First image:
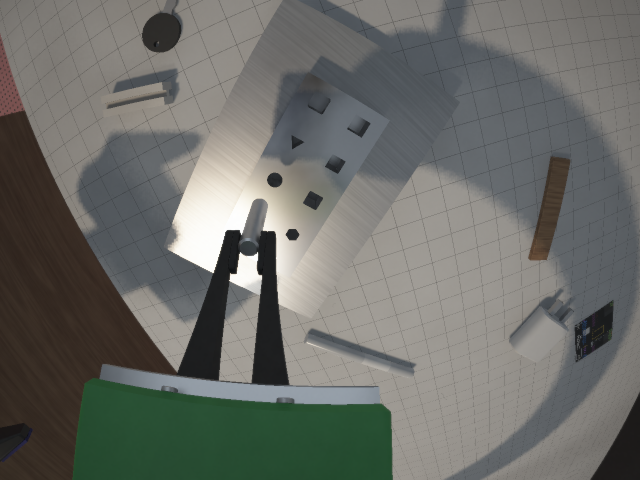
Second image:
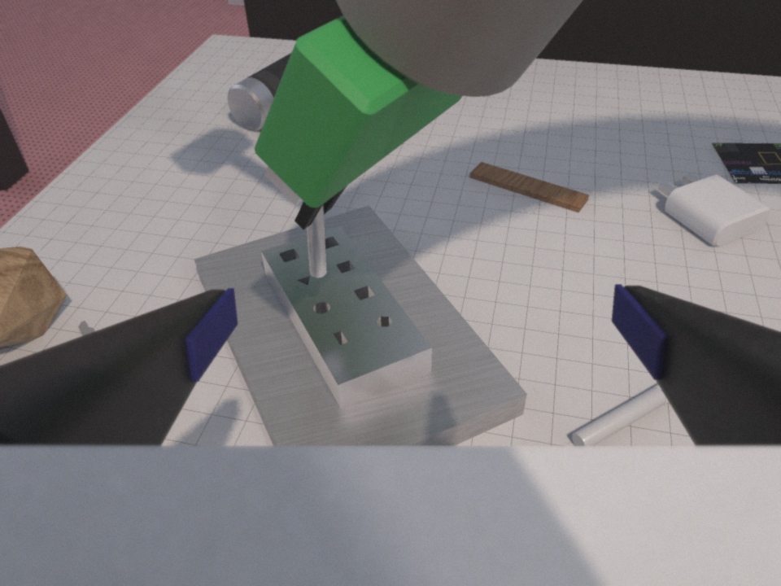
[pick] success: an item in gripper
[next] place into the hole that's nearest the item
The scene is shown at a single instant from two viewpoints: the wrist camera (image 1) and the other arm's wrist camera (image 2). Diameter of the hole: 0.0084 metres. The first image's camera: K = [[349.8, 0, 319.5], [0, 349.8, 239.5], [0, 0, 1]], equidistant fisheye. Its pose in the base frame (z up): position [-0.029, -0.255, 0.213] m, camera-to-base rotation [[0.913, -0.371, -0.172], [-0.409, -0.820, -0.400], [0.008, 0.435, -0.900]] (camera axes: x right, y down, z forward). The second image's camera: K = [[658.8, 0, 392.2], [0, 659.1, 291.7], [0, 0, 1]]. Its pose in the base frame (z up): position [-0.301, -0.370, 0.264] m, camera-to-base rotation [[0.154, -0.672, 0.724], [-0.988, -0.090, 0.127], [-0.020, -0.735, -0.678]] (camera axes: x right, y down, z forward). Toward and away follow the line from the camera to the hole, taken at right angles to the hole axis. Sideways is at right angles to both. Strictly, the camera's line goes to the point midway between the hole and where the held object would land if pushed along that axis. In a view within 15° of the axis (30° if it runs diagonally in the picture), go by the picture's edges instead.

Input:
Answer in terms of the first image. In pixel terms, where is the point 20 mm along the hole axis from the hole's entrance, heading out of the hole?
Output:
(270, 191)
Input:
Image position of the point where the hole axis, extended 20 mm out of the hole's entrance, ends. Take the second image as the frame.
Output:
(318, 278)
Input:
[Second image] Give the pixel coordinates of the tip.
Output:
(318, 273)
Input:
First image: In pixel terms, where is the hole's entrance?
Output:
(274, 180)
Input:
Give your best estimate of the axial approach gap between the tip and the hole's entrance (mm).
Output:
27.9
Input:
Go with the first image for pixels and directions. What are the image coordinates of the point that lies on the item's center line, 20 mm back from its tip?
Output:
(255, 223)
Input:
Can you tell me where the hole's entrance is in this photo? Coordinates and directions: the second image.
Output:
(321, 307)
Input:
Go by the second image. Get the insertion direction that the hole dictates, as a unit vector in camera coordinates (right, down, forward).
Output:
[0.02, 0.74, 0.68]
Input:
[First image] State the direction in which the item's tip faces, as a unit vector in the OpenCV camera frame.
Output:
[-0.05, -0.46, 0.88]
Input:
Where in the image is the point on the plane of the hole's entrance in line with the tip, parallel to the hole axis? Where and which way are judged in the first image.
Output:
(267, 187)
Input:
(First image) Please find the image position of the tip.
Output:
(259, 205)
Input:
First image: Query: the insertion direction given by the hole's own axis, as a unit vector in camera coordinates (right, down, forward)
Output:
[-0.01, -0.43, 0.90]
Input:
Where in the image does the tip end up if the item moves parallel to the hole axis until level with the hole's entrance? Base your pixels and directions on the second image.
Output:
(323, 315)
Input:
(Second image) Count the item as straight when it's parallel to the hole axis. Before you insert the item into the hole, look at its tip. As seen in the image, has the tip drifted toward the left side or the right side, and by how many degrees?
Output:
The left side, 3.0 degrees
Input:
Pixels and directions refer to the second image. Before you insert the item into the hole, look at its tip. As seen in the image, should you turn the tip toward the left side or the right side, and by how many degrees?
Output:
The right side, 3.0 degrees
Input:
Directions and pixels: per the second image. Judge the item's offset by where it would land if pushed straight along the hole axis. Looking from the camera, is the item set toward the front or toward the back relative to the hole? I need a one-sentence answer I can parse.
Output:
It is set toward the front.
